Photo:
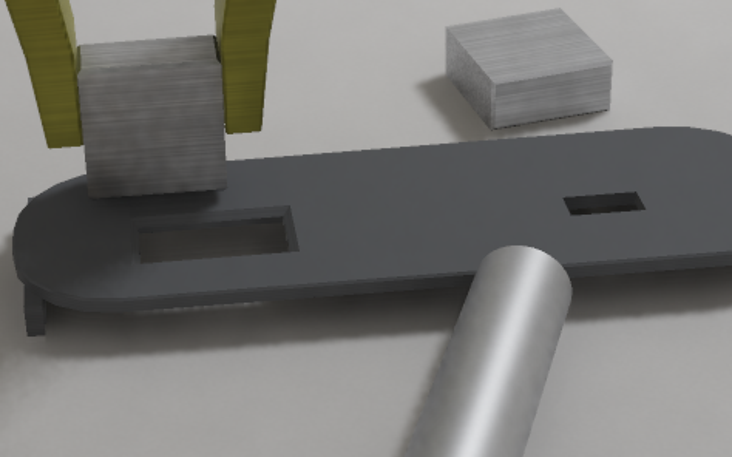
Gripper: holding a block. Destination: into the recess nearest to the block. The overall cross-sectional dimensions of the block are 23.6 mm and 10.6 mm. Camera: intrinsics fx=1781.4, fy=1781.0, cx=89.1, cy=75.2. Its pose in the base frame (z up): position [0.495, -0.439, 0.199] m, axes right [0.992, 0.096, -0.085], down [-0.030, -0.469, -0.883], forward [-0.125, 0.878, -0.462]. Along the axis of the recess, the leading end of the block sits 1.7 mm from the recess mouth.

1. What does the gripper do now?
Move the block 8.7 mm to the right and 15.4 mm nearer to the camera. Then push it straight in.
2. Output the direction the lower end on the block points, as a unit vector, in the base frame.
[-0.01, -0.01, -1.00]
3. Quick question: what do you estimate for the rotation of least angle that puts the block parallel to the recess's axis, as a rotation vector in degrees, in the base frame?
[1, 0, 0]
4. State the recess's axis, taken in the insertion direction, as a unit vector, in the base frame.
[0.00, 0.00, -1.00]
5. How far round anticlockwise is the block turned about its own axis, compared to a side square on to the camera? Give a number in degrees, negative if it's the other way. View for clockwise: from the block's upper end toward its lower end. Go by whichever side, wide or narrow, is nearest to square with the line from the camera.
0
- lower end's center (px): [156, 181]
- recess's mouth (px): [212, 234]
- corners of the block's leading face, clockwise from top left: [92, 172], [219, 162], [223, 190], [92, 199]
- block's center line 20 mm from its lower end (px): [149, 78]
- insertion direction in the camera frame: [0.09, 0.88, 0.46]
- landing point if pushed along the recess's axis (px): [157, 189]
